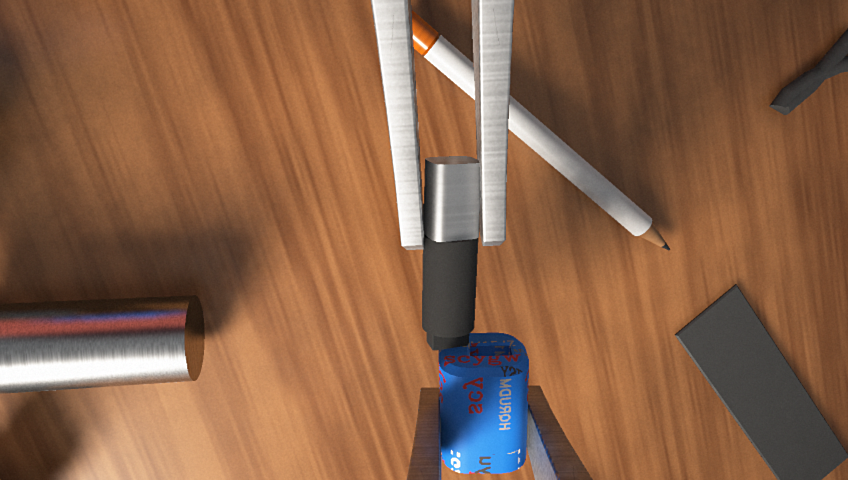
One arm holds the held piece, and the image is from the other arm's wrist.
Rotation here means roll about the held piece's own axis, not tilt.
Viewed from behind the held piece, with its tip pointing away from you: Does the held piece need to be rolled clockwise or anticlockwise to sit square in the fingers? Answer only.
clockwise
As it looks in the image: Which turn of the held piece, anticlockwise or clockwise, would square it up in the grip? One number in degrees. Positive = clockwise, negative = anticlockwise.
19
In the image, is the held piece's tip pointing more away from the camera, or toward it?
away
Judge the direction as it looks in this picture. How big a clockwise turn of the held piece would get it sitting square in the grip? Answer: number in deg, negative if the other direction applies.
19
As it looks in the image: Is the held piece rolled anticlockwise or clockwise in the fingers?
anticlockwise
